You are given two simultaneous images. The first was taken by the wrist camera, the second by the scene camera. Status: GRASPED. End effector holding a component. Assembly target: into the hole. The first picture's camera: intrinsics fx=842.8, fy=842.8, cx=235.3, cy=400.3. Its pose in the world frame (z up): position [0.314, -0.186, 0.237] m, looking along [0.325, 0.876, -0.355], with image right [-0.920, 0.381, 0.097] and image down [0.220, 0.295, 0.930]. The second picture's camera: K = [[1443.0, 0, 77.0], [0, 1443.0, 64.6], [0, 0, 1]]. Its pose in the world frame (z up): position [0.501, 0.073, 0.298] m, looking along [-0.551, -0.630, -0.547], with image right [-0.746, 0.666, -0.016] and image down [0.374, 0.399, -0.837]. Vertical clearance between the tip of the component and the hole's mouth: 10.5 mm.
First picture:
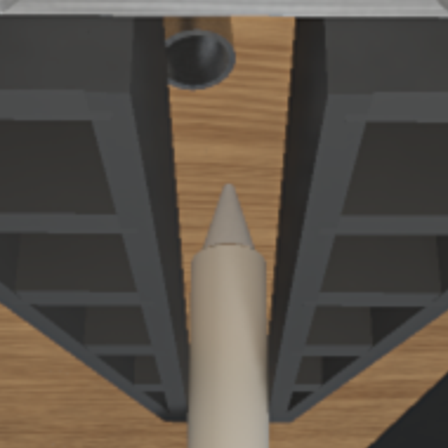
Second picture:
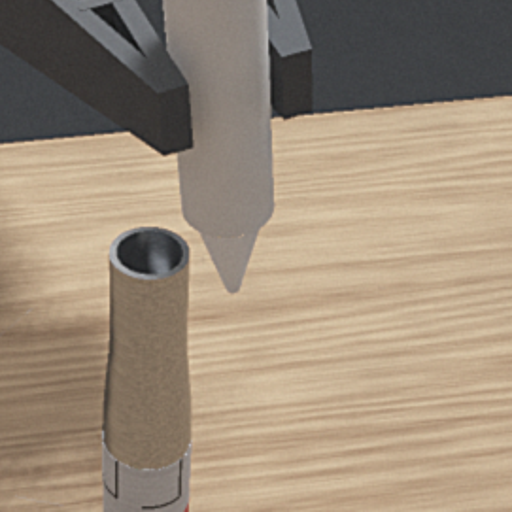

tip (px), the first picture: [228, 187]
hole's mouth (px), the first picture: [195, 61]
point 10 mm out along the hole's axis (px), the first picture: [199, 105]
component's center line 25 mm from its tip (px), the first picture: [228, 295]
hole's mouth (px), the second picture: [149, 252]
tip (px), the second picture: [232, 288]
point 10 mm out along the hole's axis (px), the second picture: [150, 209]
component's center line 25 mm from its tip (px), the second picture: [225, 173]
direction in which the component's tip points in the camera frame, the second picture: [0.11, 0.82, 0.57]
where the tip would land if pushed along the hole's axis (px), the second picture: [230, 334]
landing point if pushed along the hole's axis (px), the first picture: [224, 145]
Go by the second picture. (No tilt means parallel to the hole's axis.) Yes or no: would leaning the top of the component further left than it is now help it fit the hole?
no
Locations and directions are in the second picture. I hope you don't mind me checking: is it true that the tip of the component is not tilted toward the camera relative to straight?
Yes
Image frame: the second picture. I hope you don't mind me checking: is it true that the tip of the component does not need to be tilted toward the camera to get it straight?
No
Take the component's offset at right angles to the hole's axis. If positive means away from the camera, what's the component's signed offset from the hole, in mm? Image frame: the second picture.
-21 mm
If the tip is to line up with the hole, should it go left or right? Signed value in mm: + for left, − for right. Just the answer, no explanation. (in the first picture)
4
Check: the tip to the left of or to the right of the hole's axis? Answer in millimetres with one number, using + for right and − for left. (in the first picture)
4
